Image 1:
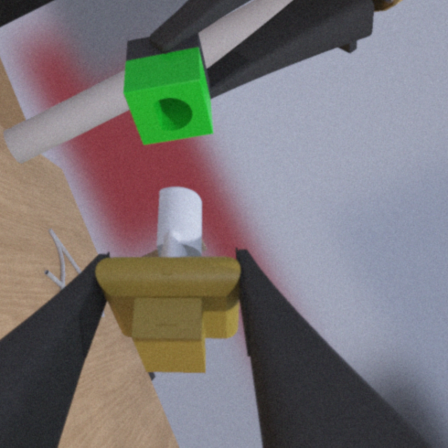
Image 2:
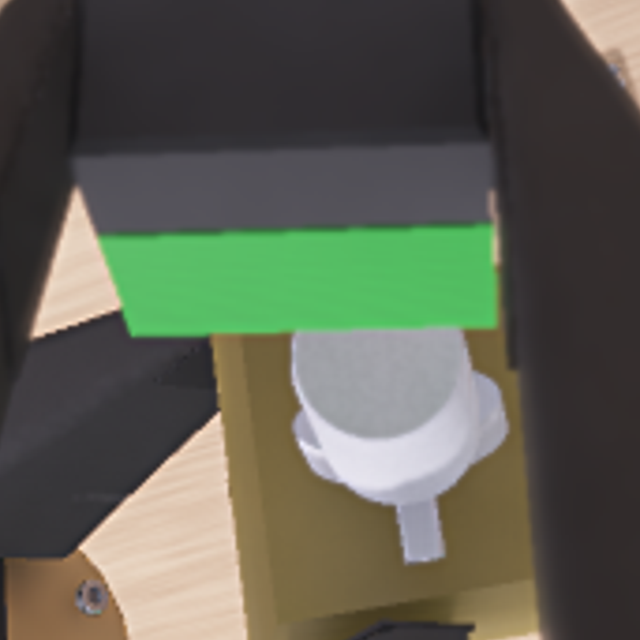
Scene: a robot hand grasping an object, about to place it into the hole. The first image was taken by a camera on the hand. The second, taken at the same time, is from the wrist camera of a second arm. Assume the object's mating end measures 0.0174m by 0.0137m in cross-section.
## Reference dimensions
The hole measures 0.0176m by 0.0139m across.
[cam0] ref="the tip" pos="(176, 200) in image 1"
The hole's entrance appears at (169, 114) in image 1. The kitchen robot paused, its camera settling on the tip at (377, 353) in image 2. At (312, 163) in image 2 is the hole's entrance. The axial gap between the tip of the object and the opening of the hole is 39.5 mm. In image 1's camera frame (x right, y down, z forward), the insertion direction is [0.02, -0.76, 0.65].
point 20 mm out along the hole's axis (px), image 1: (170, 152)
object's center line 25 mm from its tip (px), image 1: (174, 266)
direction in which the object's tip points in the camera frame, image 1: [0.05, -0.80, 0.60]
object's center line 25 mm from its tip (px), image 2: (403, 429)
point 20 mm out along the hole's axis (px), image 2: (329, 260)
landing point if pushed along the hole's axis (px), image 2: (351, 177)
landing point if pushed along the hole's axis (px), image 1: (175, 120)
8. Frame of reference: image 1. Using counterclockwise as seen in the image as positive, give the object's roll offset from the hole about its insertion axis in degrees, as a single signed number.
-7.8
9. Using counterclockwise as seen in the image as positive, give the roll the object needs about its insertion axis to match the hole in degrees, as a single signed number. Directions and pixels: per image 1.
7.8
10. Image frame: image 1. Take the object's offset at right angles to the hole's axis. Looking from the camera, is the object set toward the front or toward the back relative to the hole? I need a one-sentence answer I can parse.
It is set toward the back.
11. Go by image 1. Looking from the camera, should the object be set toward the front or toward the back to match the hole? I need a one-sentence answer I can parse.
It should be set toward the front.
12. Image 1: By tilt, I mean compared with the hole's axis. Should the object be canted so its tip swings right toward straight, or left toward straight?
Left
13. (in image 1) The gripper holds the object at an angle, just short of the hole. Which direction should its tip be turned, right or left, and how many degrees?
Left, 2.0 degrees
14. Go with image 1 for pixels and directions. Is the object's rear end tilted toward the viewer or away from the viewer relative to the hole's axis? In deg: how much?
3.8° away
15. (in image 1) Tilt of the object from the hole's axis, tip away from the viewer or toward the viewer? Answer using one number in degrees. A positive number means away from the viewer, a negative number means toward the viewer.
-3.8
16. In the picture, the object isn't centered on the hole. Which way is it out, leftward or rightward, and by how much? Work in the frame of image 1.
Rightward, 2.1 mm
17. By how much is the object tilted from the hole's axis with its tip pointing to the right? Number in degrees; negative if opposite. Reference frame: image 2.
-3.6
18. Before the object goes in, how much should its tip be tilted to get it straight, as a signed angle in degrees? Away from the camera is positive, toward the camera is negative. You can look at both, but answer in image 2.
+2.3°
